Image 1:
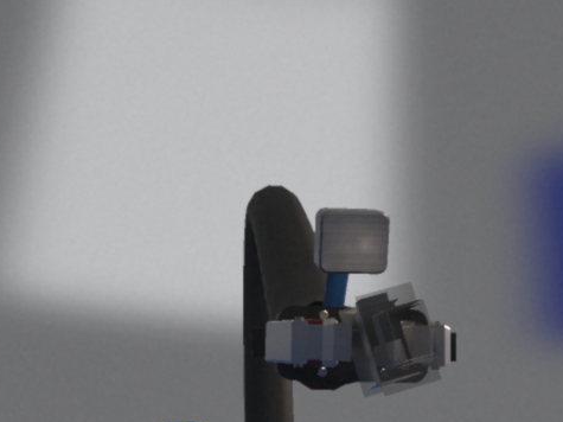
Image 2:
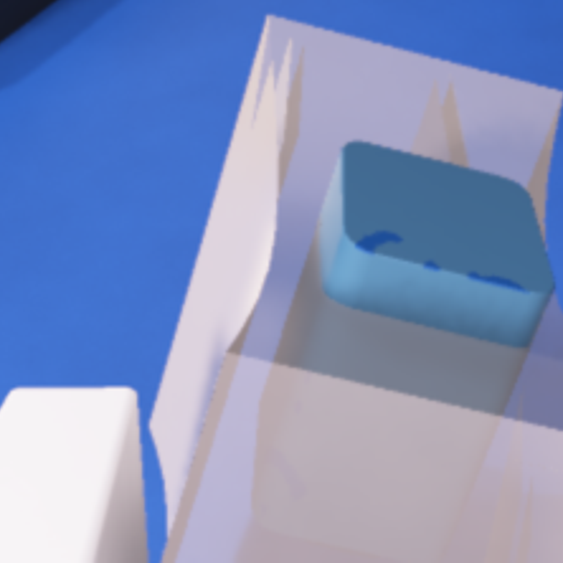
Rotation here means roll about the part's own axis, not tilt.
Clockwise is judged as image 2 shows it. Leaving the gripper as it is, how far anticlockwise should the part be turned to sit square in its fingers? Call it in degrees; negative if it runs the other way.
+17

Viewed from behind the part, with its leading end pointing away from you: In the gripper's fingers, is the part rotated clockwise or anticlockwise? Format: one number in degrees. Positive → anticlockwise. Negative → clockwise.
-17

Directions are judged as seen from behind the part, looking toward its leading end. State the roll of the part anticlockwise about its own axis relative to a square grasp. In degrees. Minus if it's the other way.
-17

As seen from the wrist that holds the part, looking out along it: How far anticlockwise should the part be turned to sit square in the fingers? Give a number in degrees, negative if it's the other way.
+17
